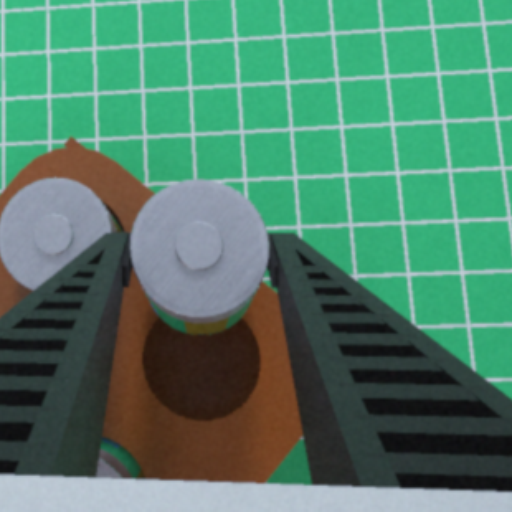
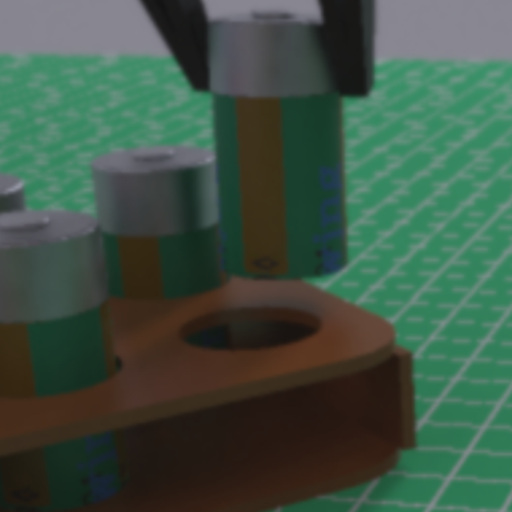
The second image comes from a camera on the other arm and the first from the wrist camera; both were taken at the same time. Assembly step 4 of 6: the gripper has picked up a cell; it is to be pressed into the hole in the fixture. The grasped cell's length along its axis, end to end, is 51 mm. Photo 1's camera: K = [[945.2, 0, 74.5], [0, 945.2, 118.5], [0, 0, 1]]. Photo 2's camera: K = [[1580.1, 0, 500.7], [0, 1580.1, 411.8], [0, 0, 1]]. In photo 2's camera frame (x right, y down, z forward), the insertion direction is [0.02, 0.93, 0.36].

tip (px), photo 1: (199, 279)
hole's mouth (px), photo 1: (201, 359)
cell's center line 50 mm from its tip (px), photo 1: (199, 246)
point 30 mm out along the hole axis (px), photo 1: (199, 360)
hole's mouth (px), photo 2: (250, 327)
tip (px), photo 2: (285, 267)
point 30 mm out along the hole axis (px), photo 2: (238, 177)
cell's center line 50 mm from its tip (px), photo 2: (273, 17)
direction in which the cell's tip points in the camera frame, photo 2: [0.00, 0.95, 0.32]
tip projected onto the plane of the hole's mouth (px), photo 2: (287, 300)
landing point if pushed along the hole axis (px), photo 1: (199, 281)
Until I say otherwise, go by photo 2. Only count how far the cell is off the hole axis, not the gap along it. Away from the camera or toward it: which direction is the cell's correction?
Toward the camera.
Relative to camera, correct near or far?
Near
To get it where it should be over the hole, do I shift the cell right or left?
left
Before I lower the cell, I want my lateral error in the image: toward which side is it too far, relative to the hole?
The right.
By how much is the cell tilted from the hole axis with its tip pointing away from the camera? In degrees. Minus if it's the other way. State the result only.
-2
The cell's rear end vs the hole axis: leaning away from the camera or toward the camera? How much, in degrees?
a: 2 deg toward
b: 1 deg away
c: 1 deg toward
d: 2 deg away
d
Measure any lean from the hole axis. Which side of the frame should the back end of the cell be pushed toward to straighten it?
Left
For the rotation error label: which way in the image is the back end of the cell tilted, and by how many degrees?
Right, 2°
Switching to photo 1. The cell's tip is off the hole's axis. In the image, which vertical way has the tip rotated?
Down
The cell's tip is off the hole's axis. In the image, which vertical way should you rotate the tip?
Up
